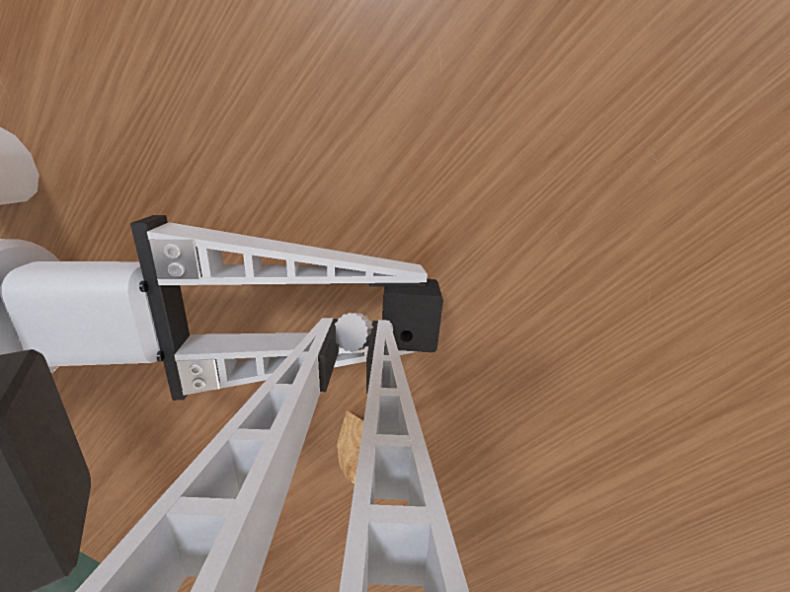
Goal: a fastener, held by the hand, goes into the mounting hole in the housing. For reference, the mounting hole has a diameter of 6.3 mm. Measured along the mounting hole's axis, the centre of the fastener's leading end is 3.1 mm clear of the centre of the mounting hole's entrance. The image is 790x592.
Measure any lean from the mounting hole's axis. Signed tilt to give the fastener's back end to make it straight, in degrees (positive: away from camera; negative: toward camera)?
+24°
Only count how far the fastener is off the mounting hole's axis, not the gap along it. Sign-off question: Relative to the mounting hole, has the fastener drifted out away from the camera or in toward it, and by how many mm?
In toward the camera, 5.7 mm
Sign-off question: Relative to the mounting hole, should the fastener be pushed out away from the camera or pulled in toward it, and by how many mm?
Out away from the camera, 5.7 mm
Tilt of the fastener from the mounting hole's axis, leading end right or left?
right
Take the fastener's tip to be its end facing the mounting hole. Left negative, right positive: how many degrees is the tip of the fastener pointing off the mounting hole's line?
21°
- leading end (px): [387, 328]
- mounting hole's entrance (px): [406, 336]
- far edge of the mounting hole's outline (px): [406, 341]
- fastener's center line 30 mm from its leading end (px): [357, 331]
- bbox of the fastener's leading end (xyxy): [381, 321, 393, 334]
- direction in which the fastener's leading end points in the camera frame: [0.37, 0.04, 0.93]
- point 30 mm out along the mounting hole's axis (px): [407, 372]
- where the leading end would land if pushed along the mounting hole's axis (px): [387, 325]
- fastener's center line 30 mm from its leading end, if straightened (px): [384, 364]
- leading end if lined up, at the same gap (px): [406, 339]
